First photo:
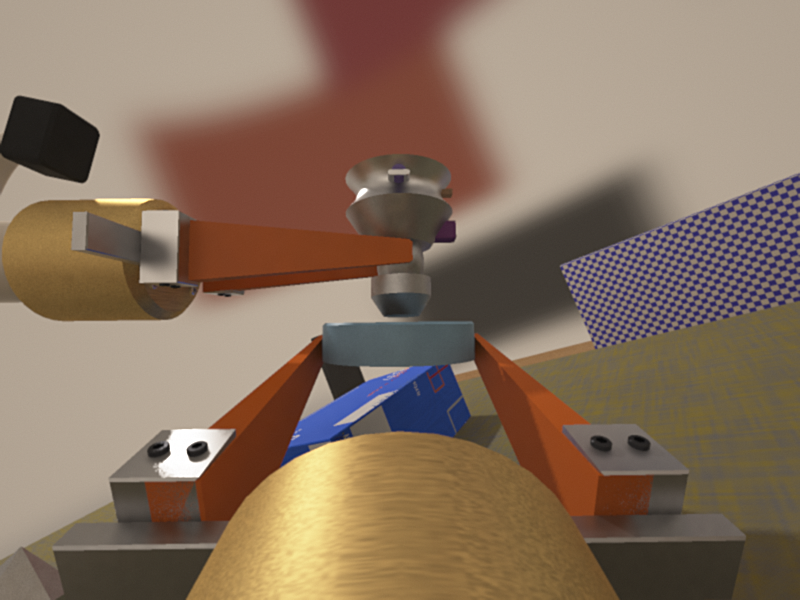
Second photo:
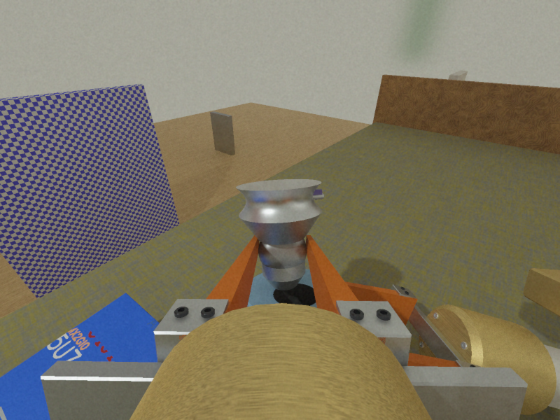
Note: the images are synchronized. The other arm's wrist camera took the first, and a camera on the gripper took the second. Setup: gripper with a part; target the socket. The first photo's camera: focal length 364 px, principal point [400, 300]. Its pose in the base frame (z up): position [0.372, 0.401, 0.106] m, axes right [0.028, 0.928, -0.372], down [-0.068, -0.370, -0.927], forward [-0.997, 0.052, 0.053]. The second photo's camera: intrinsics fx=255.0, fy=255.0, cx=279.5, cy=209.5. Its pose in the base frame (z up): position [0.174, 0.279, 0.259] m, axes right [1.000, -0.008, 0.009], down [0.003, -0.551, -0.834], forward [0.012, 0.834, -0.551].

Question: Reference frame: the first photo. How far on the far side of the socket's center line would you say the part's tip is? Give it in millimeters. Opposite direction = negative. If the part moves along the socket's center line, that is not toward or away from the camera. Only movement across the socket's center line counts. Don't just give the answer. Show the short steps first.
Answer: The first photo: tip at [401, 315], socket at [383, 322]
The second photo: tip at [284, 283], socket at [295, 294]
Let g be the gap along the axis, d the offset away from the first photo's camera, and s the offset to the right in the first photo
s ≈ 9.4 mm
In the first photo it looks 3.4 mm out along the axis: 1.0 g - 0.01 d = 3.4
In the second photo it looks -8.6 mm across the axis (right is positive): -1.0 d - 0.07 s = -8.6
Solving: g = 3.5 mm, d = 7.9 mm
So: 7.9

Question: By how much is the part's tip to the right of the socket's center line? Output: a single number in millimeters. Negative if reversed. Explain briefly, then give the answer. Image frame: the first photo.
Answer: Tip at [401, 315], socket at [383, 322]
Gap along the axis ≈ 3.4 mm
Pushed straight in, it lands at [401, 322]
Its miss has a component of 18.2 px to the right
Scale that way ≈ 1.94 px/mm
Offset = 18.2 / 1.94 = 9.4 mm
So: 9.4

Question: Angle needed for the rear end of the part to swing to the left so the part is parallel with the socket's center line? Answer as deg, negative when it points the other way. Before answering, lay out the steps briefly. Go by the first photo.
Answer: Tip at [401, 315]
50 mm back along its center line: [399, 224]
If it were straight, that would be at [400, 222]
The difference has a component of 0.9 px to the left
At about 1.85 px/mm, that's 0.9 / 1.85 = 0.5 mm
Its rear end leans asin(0.5 / 50) = 1° that way, so its tip points to the right
So: -1

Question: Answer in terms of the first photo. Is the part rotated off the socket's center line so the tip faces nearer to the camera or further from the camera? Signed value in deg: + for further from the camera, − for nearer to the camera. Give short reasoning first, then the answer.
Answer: Tip at [401, 315]
50 mm back along its center line: [399, 224]
If it were straight, that would be at [400, 222]
The difference has a component of 1.7 px further from the camera
At about 0.51 px/mm, that's 1.7 / 0.51 = 3.3 mm
Its rear end leans asin(3.3 / 50) = 4° that way, so its tip points nearer to the camera
So: -4
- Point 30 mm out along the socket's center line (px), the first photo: [382, 263]
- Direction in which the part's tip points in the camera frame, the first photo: [0.02, 0.99, -0.13]
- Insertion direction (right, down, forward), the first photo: [0.01, 1.00, -0.07]
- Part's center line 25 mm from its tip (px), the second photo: [282, 252]
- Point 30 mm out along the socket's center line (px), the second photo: [296, 255]
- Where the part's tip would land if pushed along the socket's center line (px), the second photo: [284, 287]

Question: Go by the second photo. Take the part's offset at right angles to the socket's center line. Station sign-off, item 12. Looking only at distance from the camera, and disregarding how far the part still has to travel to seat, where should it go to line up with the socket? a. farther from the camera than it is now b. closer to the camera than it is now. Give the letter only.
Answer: b

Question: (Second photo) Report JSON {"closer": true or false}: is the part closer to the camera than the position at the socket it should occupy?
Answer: {"closer": false}
